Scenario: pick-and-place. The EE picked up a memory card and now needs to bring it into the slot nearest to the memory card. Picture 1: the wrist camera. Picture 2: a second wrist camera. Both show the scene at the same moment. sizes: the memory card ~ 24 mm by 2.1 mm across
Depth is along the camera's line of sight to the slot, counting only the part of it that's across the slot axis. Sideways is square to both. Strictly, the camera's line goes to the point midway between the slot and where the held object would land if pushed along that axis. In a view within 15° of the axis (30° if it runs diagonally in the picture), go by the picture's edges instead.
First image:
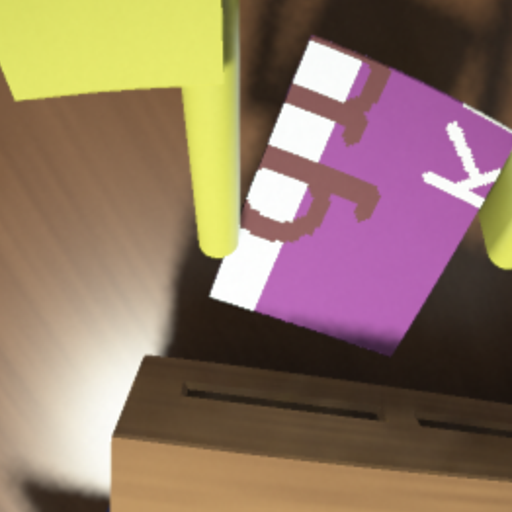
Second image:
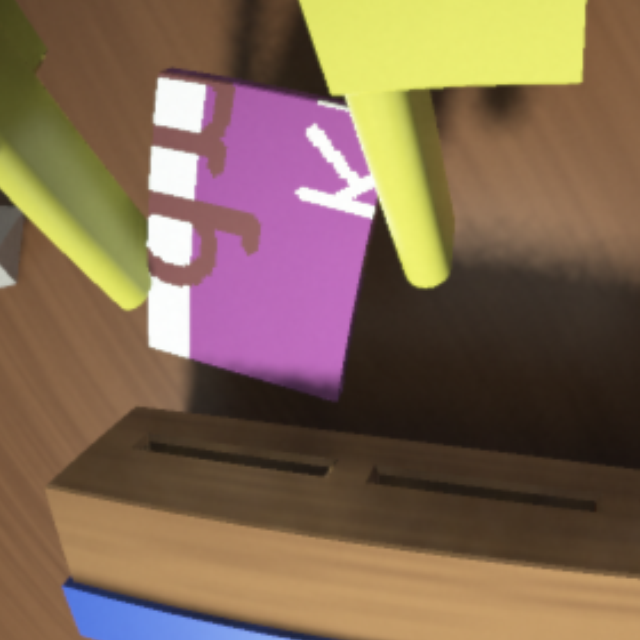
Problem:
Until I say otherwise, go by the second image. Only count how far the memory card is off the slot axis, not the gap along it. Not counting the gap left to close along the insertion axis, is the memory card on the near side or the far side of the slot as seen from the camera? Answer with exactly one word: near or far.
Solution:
far

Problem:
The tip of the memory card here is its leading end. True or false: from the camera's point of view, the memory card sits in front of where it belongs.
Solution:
False
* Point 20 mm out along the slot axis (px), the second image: [216, 284]

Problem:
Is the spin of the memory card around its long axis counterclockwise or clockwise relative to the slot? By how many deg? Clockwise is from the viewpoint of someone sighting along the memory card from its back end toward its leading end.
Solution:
Counterclockwise, 1°
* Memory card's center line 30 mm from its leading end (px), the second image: [271, 108]
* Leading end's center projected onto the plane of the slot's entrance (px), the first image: [290, 388]
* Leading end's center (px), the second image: [242, 368]

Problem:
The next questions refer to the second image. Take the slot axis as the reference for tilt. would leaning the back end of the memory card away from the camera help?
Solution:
yes

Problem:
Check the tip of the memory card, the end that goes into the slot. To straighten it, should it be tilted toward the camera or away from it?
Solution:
Toward the camera
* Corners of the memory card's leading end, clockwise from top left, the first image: [211, 288], [387, 348], [389, 358], [209, 297]

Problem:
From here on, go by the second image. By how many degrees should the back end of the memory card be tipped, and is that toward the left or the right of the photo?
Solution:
5°, toward the left.
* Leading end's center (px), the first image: [303, 323]
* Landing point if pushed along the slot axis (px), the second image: [247, 440]

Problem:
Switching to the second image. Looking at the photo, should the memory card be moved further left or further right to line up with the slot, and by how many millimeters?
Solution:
Further left, 2.4 mm
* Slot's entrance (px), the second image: [229, 453]
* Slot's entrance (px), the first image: [285, 401]
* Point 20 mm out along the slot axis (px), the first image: [316, 243]
